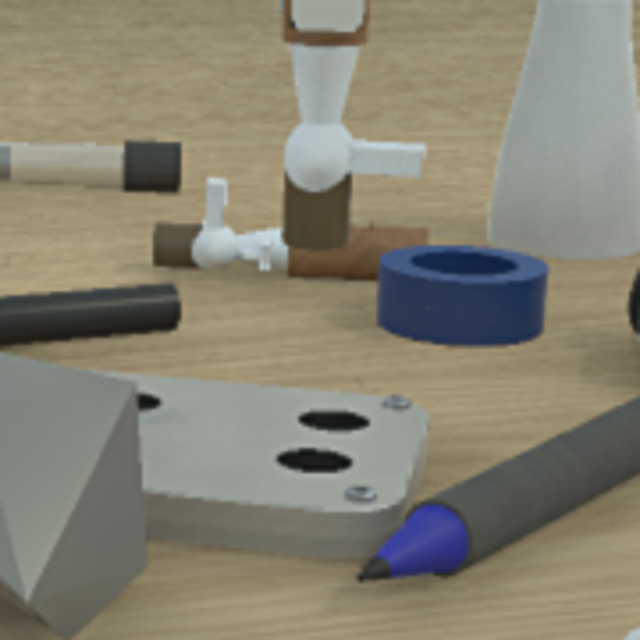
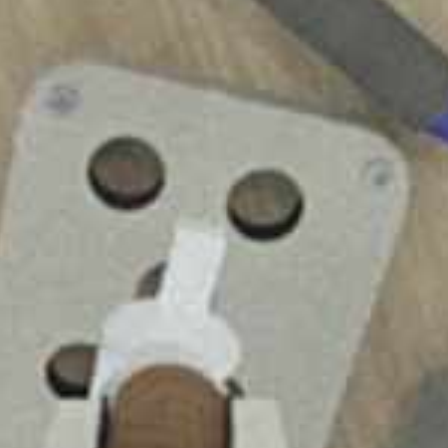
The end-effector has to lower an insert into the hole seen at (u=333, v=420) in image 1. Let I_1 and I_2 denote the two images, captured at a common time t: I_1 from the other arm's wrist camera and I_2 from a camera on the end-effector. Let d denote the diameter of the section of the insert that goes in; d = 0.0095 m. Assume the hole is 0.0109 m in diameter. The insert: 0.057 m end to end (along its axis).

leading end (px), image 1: (314, 243)
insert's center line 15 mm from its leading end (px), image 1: (320, 138)
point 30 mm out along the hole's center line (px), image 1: (344, 224)
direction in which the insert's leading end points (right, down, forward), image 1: [-0.01, 0.96, 0.29]
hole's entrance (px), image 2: (126, 174)
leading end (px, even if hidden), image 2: (174, 295)
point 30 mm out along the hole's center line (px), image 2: (113, 262)
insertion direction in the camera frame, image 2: [0.02, -0.52, 0.86]
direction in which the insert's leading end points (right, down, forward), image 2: [0.02, -0.52, 0.86]
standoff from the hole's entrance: 29 mm
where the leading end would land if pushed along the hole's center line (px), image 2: (178, 208)
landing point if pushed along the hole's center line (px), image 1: (305, 434)
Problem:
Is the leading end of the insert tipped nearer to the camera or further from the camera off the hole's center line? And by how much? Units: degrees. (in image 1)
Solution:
0 degrees
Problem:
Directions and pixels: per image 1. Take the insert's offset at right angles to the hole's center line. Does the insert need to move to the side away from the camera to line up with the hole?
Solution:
Yes
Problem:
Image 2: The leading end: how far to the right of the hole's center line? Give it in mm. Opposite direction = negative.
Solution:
8
